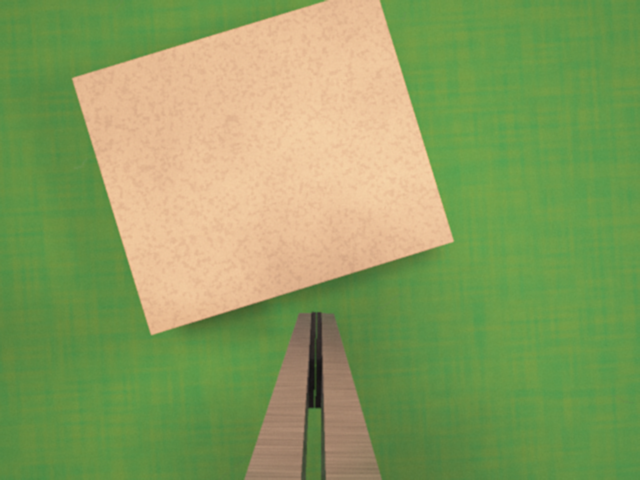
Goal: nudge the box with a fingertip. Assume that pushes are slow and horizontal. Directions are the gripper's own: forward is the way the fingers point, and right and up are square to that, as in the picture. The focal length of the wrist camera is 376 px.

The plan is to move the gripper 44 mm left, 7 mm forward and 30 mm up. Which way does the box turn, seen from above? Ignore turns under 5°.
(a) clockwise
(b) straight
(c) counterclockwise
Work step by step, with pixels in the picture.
The push goes from (316, 332) to (204, 251).
In the picture, it goes mostly left.
The center of mass is at (268, 167).
The push's line passes below the center of mass.
Pushing left, below the center of mass, turns it clockwise.
Answer: a
